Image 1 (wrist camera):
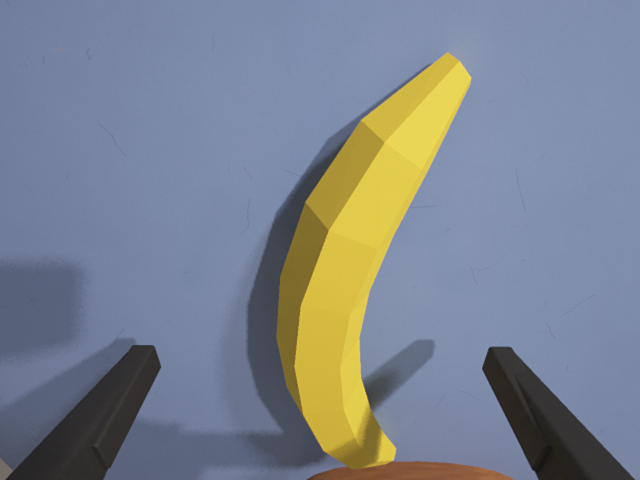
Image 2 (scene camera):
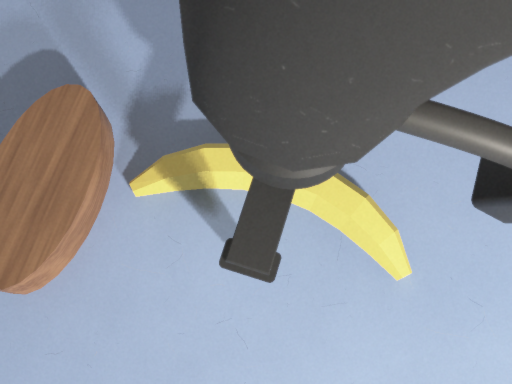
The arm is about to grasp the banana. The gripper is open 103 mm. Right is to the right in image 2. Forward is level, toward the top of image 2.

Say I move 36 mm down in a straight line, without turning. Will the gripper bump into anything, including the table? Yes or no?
Yes
